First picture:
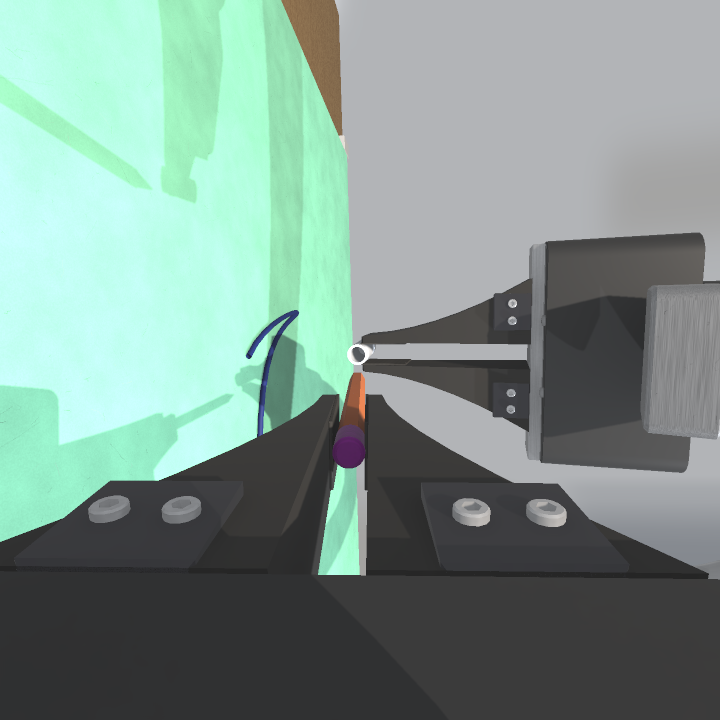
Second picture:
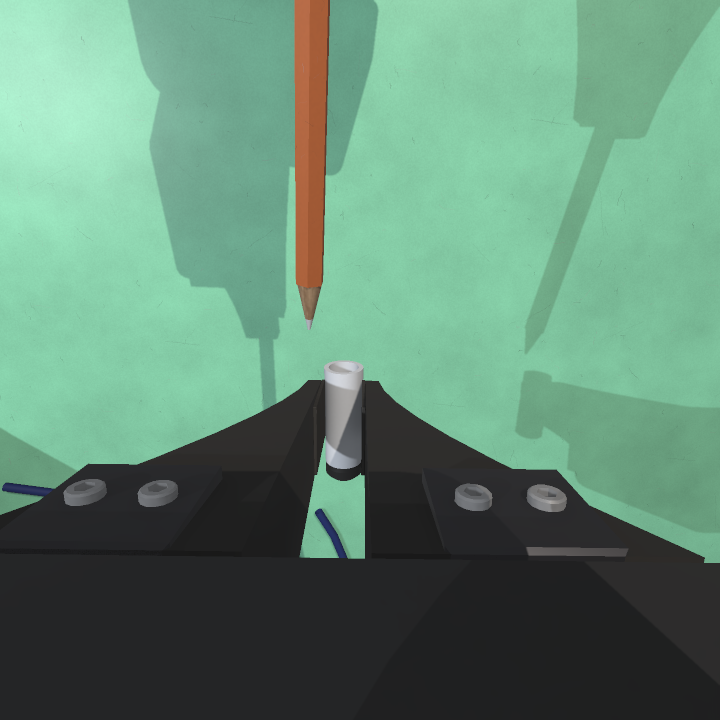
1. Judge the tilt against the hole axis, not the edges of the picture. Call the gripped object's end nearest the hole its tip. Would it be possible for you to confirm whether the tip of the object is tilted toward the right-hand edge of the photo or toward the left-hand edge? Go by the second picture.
It is tilted toward the left-hand edge.
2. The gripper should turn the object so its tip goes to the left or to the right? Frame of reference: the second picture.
So the tip goes to the right.
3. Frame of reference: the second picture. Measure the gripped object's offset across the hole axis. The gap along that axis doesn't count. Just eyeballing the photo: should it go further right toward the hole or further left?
It should go further right.
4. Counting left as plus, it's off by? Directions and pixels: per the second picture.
9.2 mm
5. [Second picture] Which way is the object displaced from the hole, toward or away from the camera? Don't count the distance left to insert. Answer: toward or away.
toward
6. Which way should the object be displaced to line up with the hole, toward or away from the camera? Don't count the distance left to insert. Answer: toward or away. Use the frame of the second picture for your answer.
away
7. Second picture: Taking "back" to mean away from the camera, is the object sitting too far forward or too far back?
too far forward
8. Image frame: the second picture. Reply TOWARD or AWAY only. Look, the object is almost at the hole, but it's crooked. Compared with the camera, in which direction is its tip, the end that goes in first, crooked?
AWAY
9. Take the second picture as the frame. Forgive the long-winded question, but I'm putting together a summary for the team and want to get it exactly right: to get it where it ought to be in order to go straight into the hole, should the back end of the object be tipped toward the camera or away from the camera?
Away
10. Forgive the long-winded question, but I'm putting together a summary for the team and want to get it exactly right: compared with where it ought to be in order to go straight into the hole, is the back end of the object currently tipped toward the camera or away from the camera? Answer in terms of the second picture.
Toward
